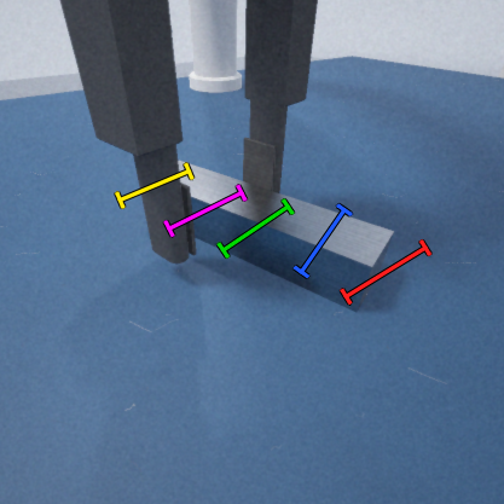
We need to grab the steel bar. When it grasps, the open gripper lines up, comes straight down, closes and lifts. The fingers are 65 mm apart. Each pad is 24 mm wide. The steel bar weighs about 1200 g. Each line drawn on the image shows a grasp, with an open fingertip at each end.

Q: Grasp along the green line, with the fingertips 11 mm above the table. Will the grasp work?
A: Yes
